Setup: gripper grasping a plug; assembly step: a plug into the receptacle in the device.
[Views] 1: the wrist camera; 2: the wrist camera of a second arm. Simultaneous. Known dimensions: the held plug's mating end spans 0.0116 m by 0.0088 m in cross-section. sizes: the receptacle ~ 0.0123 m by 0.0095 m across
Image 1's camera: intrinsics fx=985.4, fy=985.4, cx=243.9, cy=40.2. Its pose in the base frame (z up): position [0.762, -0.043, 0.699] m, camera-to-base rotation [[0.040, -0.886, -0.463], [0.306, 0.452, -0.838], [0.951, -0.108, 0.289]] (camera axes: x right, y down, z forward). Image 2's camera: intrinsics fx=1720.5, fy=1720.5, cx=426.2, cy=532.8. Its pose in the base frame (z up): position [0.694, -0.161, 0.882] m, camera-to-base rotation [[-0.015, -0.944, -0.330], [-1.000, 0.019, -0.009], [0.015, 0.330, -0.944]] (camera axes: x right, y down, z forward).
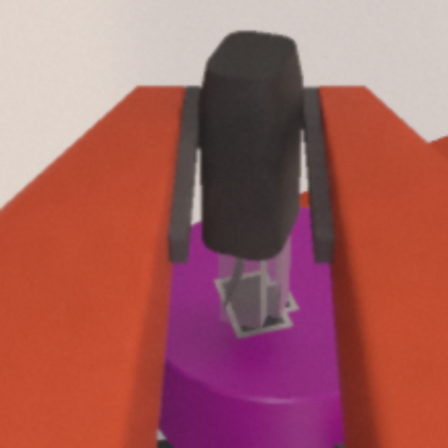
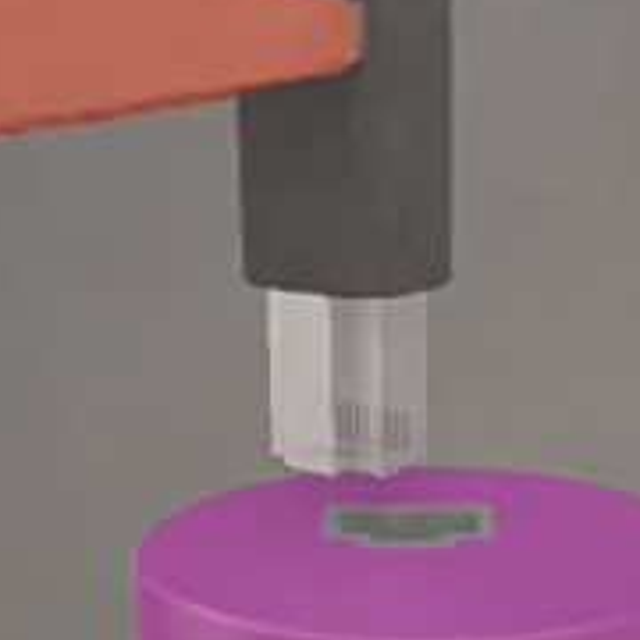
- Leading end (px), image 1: (251, 301)
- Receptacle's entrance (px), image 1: (252, 302)
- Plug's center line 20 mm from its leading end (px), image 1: (251, 199)
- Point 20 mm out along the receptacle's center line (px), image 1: (252, 205)
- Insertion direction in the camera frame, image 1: [0.00, 0.89, 0.46]
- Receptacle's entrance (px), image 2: (407, 521)
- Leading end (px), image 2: (349, 459)
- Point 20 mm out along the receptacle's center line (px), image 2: (406, 287)
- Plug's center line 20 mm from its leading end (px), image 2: (346, 223)
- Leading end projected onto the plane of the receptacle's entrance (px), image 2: (350, 515)
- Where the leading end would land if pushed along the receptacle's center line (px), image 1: (251, 325)
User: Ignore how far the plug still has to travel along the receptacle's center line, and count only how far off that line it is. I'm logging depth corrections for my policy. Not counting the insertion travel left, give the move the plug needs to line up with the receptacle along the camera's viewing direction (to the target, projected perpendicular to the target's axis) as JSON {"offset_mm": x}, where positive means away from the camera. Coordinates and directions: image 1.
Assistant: {"offset_mm": 5.3}
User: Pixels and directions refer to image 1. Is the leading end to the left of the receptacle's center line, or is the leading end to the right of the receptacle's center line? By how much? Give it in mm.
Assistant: 0.2 mm left
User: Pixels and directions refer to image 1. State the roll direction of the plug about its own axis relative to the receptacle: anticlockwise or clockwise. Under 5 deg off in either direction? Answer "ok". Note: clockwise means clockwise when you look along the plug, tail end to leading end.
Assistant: Clockwise
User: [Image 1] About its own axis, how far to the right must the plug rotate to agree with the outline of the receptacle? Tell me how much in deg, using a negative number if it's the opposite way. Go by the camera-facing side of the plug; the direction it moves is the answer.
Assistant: 35
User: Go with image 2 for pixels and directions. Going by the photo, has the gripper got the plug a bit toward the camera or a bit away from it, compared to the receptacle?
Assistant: A bit away from the camera, 1.9 mm.
